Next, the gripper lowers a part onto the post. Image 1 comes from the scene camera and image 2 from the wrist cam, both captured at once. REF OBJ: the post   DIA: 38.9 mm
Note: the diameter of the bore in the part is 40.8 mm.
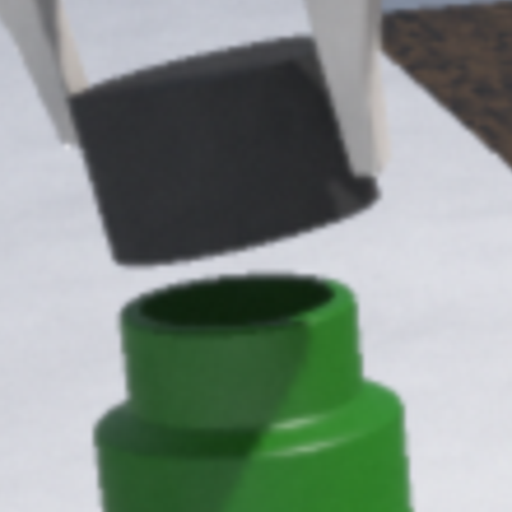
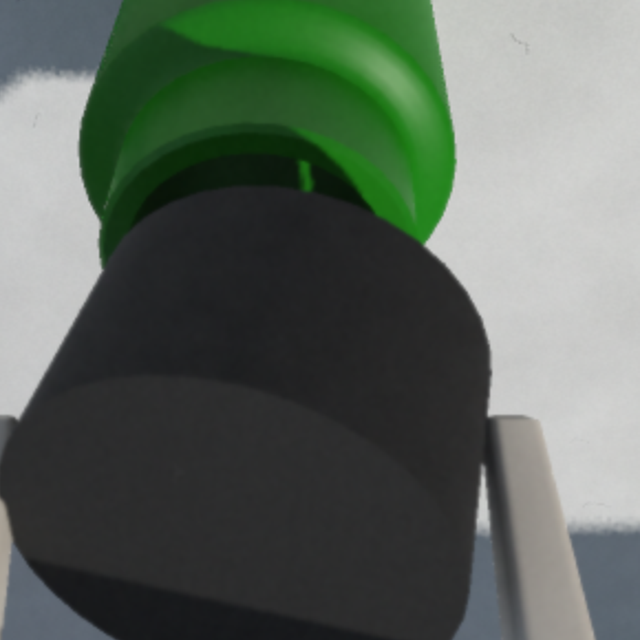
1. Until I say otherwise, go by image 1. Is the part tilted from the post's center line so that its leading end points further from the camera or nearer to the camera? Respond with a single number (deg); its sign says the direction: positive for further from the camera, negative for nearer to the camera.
-5
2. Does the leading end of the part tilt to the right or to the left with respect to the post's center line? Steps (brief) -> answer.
Leading end at (248, 228)
20 mm back along its center line: (215, 112)
If it were straight, that would be at (236, 110)
The difference has a component of 20.9 px to the left
At about 6.29 px/mm, that's 20.9 / 6.29 = 3.3 mm
Its rear end leans asin(3.3 / 20) = 9° that way, so its leading end points to the right
Final answer: right
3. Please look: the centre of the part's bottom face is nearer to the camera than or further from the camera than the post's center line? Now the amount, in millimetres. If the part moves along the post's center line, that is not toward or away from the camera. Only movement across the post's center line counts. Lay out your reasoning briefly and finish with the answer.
Image 1: leading end at (248, 228), post at (237, 301)
Image 2: leading end at (288, 349), post at (257, 264)
Let g be the gap along the axis, d the offset away from image 1's camera, and s the offset to the right in image 1
s ≈ 2.9 mm
In image 1 it looks 11.8 mm out along the axis: 0.97 g + 0.25 d = 11.8
In image 2 it looks 9.2 mm out along the axis: 0.63 g - 0.66 d - 0.41 s = 9.2
Solving: g = 13.0 mm, d = -3.3 mm
Final answer: 3.3 mm nearer
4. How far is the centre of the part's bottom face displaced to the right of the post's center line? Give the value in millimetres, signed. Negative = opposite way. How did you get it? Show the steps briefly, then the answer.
Leading end at (248, 228), post at (237, 301)
Gap along the axis ≈ 13.1 mm
Pushed straight on, it lands at (255, 304)
Its miss has a component of 17.8 px to the right
Scale that way ≈ 6.18 px/mm
Offset = 17.8 / 6.18 = 2.9 mm
Final answer: 2.9
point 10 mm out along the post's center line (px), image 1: (231, 243)
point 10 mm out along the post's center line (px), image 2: (252, 319)
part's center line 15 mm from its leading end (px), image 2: (255, 450)
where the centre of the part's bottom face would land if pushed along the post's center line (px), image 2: (291, 275)
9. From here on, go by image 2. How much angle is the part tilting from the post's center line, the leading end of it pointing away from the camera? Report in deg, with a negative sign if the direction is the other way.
-1
